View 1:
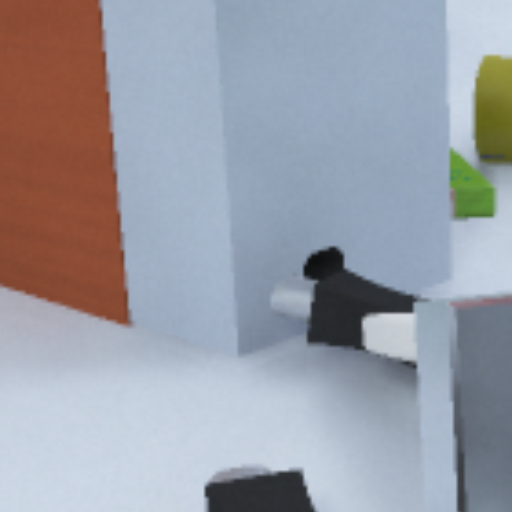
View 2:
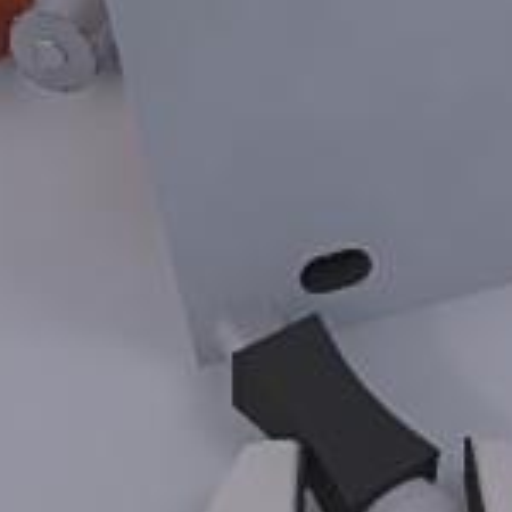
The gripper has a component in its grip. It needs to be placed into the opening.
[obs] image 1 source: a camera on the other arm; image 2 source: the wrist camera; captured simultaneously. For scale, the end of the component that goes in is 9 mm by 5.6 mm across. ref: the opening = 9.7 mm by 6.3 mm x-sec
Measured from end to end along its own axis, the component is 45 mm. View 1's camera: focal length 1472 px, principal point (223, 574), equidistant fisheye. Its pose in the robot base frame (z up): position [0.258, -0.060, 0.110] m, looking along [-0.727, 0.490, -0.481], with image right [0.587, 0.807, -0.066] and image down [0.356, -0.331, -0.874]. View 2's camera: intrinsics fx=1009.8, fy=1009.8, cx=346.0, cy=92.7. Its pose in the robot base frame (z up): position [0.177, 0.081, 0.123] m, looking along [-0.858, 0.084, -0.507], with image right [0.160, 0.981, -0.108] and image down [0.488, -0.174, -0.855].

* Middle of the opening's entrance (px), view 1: (323, 267)
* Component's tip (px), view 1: (283, 293)
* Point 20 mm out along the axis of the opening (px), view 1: (414, 291)
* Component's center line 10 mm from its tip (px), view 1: (340, 309)
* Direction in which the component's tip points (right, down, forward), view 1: [-0.88, -0.31, 0.37]
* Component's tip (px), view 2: (243, 318)
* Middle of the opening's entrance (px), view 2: (335, 271)
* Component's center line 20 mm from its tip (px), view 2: (335, 433)
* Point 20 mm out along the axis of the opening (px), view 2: (379, 381)
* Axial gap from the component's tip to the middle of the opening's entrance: 3.7 mm
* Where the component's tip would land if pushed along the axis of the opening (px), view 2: (238, 299)
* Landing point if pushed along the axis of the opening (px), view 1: (266, 289)

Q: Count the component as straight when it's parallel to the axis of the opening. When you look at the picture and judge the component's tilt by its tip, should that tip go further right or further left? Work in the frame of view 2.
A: The tip should go further right.

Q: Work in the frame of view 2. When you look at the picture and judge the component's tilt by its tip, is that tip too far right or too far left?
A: The tip is too far left.

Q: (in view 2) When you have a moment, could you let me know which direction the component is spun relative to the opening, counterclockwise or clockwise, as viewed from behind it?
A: Clockwise

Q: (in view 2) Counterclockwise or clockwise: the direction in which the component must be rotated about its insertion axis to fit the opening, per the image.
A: counterclockwise

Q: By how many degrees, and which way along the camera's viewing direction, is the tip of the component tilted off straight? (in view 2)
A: 11° toward the camera

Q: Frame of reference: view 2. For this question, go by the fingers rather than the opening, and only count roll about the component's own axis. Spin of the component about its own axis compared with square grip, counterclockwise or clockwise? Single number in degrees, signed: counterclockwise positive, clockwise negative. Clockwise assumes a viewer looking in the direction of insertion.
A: -3

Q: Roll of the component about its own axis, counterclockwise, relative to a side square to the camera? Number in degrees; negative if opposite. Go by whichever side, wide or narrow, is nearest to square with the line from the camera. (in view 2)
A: -24

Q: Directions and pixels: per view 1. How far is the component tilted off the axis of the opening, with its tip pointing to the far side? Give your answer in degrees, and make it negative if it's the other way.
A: -22

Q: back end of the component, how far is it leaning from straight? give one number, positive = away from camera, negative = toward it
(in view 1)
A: +22°
